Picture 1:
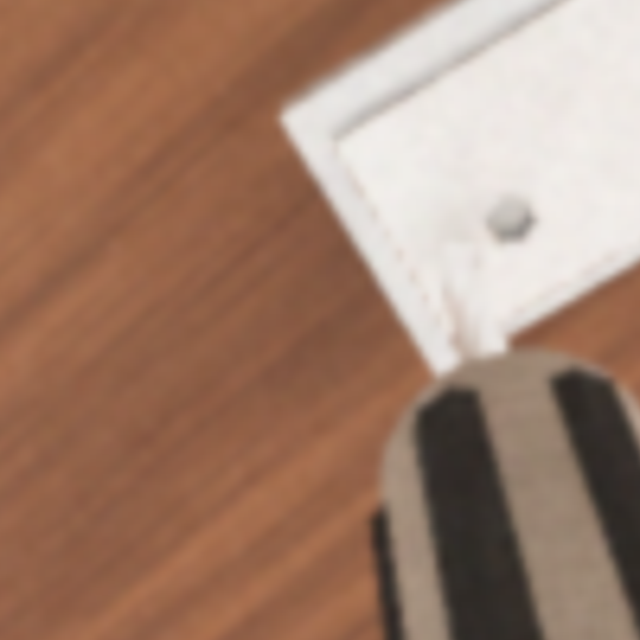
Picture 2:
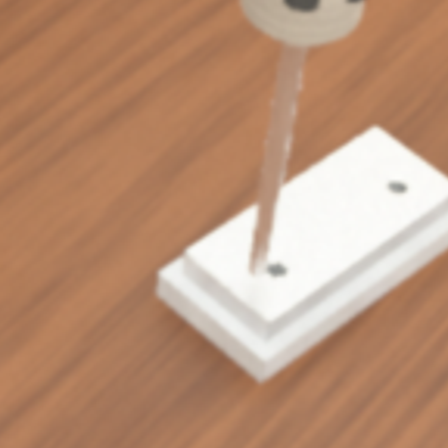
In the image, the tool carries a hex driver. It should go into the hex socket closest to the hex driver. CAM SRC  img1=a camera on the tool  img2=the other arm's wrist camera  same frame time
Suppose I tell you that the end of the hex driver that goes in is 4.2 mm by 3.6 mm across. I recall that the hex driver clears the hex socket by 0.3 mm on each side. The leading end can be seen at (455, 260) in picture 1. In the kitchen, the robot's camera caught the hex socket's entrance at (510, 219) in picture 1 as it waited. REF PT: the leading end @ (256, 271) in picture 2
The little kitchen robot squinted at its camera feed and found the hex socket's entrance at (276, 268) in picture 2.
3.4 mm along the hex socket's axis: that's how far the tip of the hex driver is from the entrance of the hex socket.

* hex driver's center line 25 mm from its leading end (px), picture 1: (476, 332)
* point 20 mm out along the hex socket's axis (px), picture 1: (529, 270)
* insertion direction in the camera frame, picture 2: [-0.08, 0.57, 0.82]
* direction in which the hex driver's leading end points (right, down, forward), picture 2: [-0.08, 0.56, 0.82]
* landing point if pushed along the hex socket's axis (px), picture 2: (254, 282)
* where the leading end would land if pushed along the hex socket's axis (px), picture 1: (453, 251)
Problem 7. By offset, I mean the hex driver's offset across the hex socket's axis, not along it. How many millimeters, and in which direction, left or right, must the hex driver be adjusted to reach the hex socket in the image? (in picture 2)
4 mm, right
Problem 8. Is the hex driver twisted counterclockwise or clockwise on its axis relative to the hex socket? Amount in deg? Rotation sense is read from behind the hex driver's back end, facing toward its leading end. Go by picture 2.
Hard to tell from this view: probably between 16° clockwise and 20° counterclockwise. A closer look or another angle would help.
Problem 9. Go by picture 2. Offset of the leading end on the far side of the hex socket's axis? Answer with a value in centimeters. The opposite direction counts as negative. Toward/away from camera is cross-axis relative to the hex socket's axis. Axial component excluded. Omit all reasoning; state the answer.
-0.5
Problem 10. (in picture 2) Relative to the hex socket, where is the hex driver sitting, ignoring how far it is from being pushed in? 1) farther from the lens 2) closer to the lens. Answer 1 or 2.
2
